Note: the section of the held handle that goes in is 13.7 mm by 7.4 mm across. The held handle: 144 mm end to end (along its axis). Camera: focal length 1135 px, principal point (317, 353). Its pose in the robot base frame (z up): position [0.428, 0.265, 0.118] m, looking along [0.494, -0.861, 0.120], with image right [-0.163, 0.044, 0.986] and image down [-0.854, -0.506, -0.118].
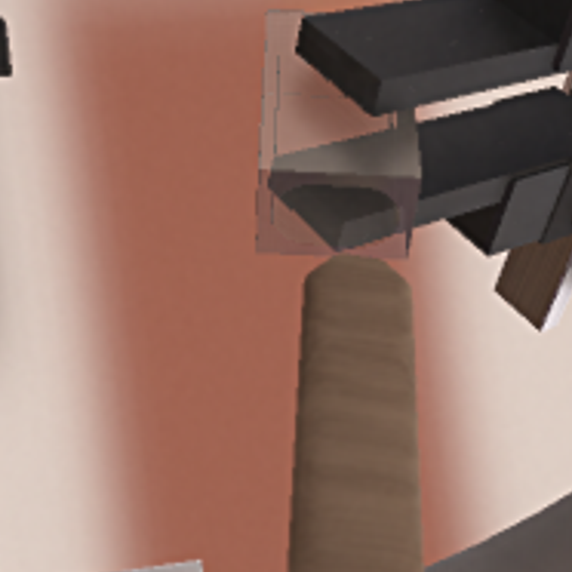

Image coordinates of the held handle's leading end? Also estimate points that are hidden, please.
(358, 269)

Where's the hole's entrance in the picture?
(335, 216)

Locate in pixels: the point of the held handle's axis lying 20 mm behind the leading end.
(357, 385)

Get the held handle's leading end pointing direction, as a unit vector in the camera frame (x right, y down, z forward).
[0.03, -0.72, 0.69]

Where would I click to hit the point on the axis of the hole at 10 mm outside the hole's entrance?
(336, 269)

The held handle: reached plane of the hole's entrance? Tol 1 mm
No

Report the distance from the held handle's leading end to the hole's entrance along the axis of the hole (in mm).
9.0

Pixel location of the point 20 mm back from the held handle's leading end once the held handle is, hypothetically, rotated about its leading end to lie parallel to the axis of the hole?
(362, 389)

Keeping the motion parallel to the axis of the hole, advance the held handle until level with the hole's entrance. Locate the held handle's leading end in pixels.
(356, 222)

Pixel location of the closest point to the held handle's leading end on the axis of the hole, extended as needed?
(336, 263)

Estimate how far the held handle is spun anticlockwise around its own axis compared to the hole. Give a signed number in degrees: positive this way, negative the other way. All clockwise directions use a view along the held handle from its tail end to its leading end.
-6

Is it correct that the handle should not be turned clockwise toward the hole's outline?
Yes

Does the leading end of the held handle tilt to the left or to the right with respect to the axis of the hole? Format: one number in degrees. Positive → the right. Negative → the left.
2

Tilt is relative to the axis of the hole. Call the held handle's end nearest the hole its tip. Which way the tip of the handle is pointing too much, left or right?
It points too much to the right.

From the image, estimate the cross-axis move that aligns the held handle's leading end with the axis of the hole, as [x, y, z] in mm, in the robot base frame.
[0.6, 0.8, -2.7]

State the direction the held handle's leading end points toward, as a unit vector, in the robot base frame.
[0.95, -0.23, 0.20]

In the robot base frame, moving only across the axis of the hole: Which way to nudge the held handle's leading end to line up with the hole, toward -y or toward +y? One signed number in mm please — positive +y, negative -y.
0.8

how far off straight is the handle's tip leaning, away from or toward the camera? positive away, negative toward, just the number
+2°

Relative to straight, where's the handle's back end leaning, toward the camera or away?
It's leaning toward the camera.

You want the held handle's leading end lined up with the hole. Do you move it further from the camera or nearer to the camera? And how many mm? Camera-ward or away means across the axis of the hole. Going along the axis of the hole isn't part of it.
1.0 mm nearer

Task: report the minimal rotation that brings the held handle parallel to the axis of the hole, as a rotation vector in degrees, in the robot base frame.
[0, 2, 2]

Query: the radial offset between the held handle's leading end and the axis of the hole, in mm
2.9
